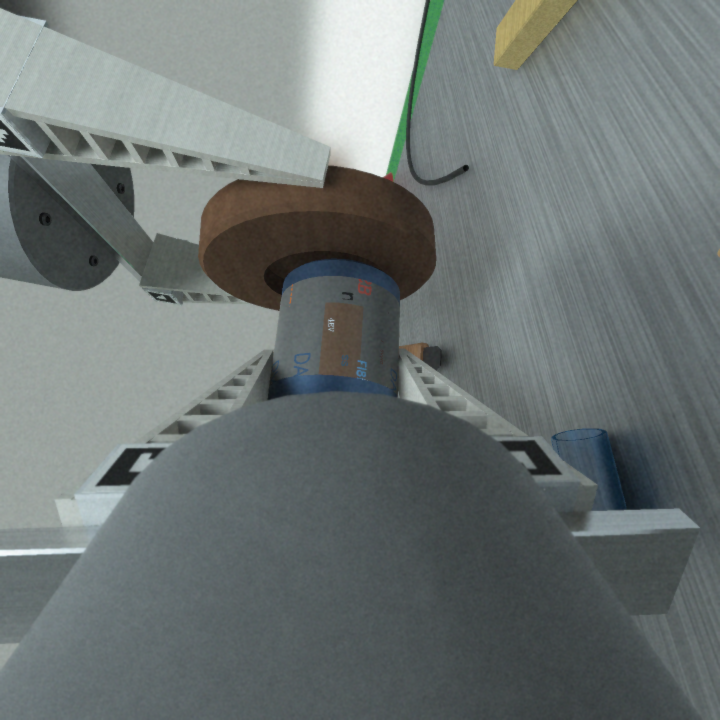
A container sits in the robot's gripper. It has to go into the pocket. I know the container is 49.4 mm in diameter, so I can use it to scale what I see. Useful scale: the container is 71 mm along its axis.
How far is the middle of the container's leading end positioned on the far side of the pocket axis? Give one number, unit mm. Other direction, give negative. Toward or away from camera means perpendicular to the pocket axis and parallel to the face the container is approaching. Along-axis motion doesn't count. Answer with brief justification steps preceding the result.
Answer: Leading end at (342, 289), pocket at (325, 280)
Gap along the axis ≈ 6.9 mm
Pushed straight in, it lands at (342, 274)
Its miss has a component of 6.0 px to the near side
Scale that way ≈ 1.0 px/mm
Offset = 6.0 / 1.0 = 6.0 mm
=> -6.0
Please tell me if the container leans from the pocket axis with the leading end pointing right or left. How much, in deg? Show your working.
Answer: Leading end at (342, 289)
30 mm back along its center line: (336, 354)
If it were straight, that would be at (343, 357)
The difference has a component of 6.3 px left
At about 2.47 px/mm, that's 6.3 / 2.47 = 2.6 mm
Its tail end leans asin(2.6 / 30) = 5° that way, so its leading end points right
=> Right, 5°
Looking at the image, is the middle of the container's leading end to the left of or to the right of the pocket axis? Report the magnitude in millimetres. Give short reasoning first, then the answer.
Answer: Leading end at (342, 289), pocket at (325, 280)
Gap along the axis ≈ 6.9 mm
Pushed straight in, it lands at (342, 274)
Its miss has a component of 17.0 px right
Scale that way ≈ 2.29 px/mm
Offset = 17.0 / 2.29 = 7.4 mm
=> Right, 7.4 mm
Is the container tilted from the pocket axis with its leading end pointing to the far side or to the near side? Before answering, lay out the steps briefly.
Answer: If it were straight, the container would be seen about 66° from end-on
It's seen about 60° from end-on
Its tail end leans 66 - 60 = 6° to the near side, so its leading end points to the far side
=> Far side
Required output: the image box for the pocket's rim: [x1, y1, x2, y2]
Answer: [263, 251, 384, 303]
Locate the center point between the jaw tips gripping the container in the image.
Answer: (335, 363)
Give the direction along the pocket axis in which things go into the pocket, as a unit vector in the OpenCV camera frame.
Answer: [-0.02, -0.97, 0.25]
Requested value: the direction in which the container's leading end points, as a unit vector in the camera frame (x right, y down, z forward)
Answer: [0.06, -0.93, 0.36]
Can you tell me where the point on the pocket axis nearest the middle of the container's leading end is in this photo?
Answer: (325, 295)
